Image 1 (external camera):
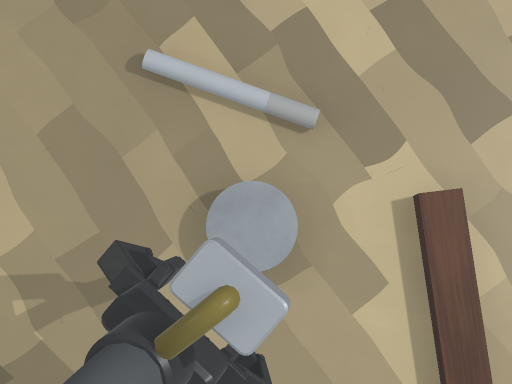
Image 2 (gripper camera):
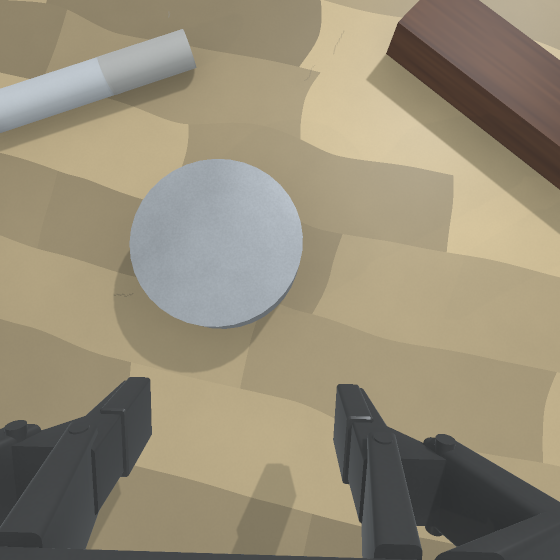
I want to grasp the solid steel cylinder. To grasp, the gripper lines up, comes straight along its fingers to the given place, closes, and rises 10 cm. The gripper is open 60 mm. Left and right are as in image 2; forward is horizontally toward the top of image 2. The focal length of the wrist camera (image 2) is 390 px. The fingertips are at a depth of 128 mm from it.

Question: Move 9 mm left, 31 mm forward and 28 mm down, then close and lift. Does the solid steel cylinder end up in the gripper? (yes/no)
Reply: no

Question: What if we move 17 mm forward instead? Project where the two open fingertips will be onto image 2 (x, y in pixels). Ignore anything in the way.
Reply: (154, 355) and (333, 361)

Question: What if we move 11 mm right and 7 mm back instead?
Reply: (183, 430) and (368, 436)
